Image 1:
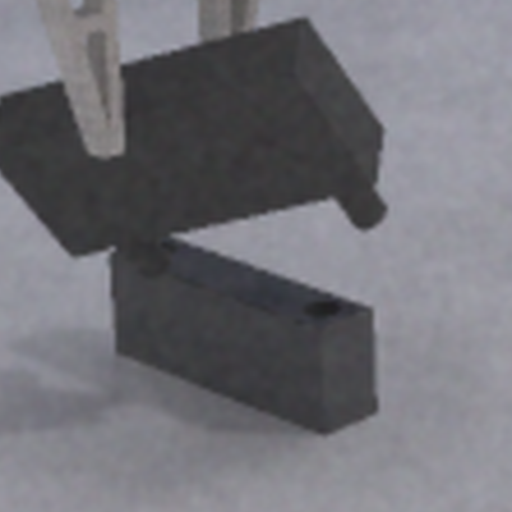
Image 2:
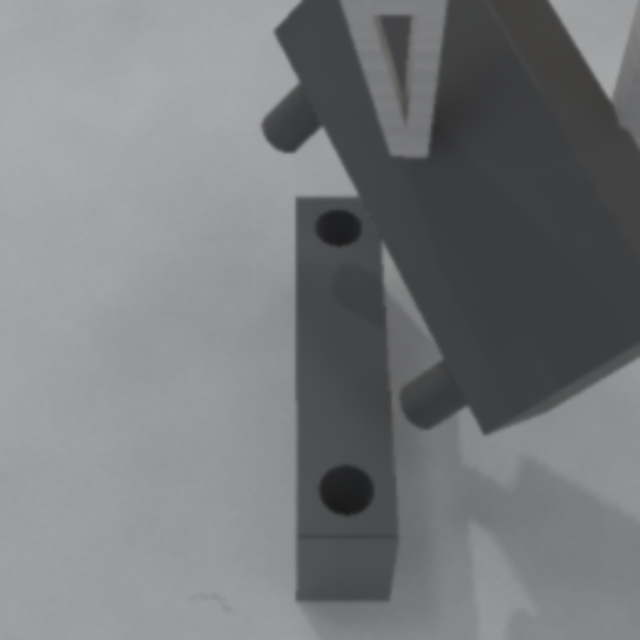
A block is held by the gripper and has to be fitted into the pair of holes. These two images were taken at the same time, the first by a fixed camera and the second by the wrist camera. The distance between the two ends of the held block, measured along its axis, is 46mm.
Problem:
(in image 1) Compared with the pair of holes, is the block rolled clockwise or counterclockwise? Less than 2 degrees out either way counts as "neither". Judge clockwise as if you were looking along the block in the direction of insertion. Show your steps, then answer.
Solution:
Across its bottom, its midline runs from (140, 269) to (387, 213)
Matched to the pair of holes, that would run from (169, 210) to (360, 275)
So it's rolled about 31° counterclockwise
Answer: counterclockwise
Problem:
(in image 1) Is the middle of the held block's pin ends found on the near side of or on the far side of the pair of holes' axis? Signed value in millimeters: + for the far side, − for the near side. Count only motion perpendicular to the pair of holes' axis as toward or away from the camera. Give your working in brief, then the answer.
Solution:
Image 1: bottom at (261, 241), pair of holes at (237, 278)
Image 2: bottom at (344, 267), pair of holes at (342, 348)
Let g be the gap along the axis, d the offset away from image 1's camera, and s the offset to the right in image 1
s ≈ 4.9 mm
In image 1 it looks 6.7 mm out along the axis: 0.93 g + 0.38 d = 6.7
In image 2 it looks 11.7 mm out along the axis: 0.55 g - 0.66 d + 0.51 s = 11.7
Solving: g = 9.6 mm, d = -5.9 mm
Answer: -5.9
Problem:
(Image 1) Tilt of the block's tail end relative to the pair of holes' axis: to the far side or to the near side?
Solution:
near side
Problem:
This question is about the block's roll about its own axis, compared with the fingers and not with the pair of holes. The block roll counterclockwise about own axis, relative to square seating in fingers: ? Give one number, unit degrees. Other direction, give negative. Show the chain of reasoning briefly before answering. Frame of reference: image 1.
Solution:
Across its bottom, its midline runs from (140, 269) to (387, 213)
Square in the fingers, that would run from (168, 210) to (360, 274)
So it's rolled about 31° counterclockwise
Answer: 31
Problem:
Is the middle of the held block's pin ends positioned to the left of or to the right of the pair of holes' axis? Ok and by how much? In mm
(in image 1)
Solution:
right, 4.9 mm
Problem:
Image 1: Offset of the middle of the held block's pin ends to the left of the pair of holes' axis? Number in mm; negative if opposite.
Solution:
-4.9
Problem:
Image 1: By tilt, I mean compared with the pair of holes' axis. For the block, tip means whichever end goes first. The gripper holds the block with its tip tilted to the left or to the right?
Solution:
The tip is tilted to the right.
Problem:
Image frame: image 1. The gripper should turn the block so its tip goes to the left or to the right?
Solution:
So the tip goes to the left.
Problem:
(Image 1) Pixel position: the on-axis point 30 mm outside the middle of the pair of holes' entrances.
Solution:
(229, 129)
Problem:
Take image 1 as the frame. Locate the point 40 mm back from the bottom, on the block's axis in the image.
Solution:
(157, 106)
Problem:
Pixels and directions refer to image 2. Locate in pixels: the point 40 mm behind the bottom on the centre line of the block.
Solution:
(536, 109)
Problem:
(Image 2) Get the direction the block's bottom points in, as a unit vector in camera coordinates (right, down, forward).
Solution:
[-0.57, 0.52, 0.64]
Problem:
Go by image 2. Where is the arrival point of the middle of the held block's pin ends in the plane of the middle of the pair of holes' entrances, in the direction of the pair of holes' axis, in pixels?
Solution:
(342, 305)
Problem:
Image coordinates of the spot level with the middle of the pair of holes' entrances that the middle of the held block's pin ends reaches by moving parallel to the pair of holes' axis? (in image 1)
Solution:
(264, 289)
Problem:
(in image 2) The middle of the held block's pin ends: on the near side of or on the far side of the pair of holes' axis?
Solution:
far side
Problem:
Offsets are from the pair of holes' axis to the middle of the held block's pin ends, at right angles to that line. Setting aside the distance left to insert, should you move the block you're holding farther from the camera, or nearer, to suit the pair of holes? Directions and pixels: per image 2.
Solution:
Nearer
